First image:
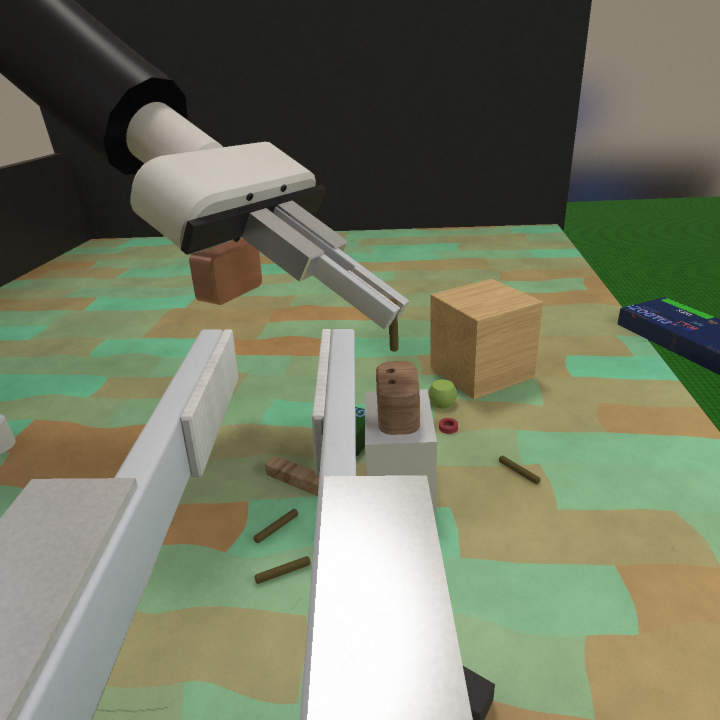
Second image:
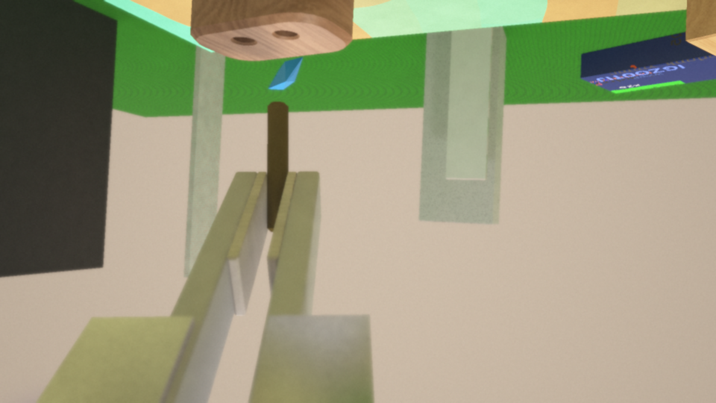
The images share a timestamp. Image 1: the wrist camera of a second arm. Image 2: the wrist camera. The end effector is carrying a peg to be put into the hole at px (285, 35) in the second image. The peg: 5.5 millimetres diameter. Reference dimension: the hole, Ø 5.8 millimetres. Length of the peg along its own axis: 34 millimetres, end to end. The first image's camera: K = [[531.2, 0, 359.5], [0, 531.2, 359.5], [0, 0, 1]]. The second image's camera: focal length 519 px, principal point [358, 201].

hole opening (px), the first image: [390, 370]
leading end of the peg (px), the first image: [394, 350]
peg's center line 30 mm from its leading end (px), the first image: [392, 305]
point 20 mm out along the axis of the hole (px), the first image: [389, 343]
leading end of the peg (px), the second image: [277, 103]
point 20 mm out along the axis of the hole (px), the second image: [282, 113]
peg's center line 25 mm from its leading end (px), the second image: [277, 198]
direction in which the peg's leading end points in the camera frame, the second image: [-0.01, -1.00, 0.05]
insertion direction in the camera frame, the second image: [0.05, -1.00, 0.02]
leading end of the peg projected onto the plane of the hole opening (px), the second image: [281, 40]
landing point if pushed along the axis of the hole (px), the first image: [395, 373]
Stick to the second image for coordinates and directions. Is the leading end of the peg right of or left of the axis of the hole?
left
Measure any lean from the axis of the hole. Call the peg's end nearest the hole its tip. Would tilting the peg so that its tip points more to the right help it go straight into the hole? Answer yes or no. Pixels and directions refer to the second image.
yes
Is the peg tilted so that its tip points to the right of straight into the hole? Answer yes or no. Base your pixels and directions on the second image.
no
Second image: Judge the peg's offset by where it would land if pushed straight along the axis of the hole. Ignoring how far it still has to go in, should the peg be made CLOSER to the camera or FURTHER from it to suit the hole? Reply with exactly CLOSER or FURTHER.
CLOSER
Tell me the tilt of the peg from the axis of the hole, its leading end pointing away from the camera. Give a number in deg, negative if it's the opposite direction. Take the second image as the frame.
+2
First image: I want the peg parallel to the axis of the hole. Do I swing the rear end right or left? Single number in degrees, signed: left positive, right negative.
0
